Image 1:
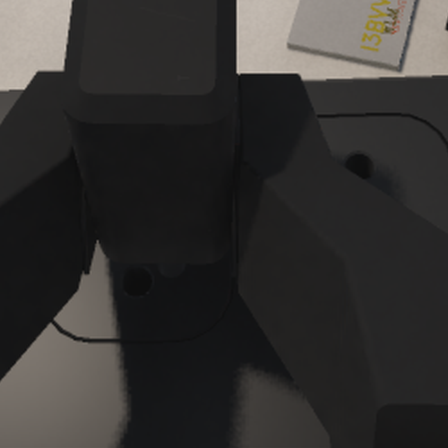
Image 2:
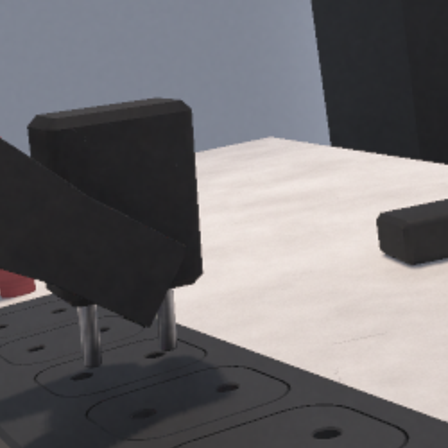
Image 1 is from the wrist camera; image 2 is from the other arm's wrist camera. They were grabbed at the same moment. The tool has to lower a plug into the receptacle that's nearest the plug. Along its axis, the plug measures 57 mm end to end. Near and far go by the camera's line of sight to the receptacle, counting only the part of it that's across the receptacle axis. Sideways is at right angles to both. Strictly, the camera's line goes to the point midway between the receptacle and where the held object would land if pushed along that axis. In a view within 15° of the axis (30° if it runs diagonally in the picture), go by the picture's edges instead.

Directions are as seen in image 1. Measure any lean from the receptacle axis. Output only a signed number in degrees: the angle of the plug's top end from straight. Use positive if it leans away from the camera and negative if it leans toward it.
1.7
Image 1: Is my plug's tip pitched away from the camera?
No.
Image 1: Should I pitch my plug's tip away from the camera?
Yes.
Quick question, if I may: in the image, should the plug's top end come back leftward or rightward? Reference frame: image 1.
It should come back 6.1° leftward.
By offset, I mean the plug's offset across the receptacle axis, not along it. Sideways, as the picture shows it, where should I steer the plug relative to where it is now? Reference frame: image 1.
Further left
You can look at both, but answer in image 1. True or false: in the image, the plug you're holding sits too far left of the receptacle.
False
